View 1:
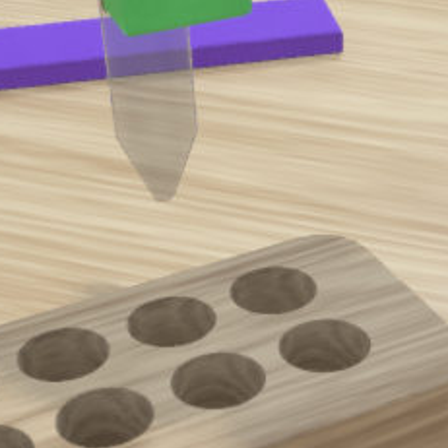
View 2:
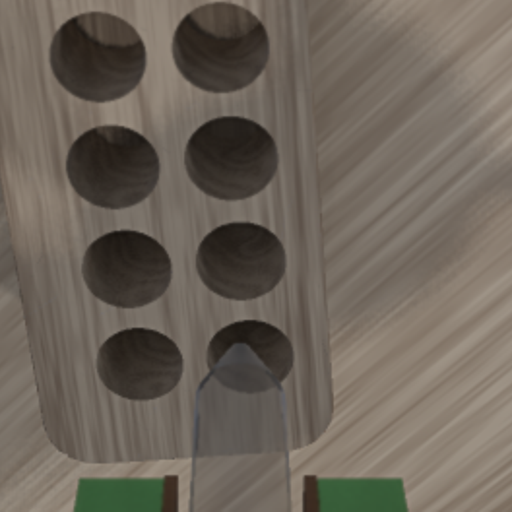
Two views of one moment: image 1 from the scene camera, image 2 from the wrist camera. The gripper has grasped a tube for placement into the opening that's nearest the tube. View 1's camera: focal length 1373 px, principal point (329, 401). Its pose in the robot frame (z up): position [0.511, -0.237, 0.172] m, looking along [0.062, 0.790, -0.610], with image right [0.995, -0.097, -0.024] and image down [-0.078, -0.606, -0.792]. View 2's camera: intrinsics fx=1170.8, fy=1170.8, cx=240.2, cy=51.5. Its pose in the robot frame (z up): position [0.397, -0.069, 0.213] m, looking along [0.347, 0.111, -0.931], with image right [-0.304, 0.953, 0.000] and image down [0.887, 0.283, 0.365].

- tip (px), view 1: (163, 197)
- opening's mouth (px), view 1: (171, 321)
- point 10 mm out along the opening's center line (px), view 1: (165, 272)
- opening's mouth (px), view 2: (240, 261)
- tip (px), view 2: (240, 351)
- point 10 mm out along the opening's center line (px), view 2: (240, 293)
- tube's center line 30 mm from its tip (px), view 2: (240, 491)
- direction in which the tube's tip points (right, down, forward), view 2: [0.00, -0.37, 0.93]
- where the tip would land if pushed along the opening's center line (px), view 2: (240, 266)
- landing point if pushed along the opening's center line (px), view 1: (177, 320)
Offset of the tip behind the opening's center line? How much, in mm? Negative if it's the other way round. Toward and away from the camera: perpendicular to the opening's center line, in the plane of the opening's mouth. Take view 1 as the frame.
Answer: 0.1
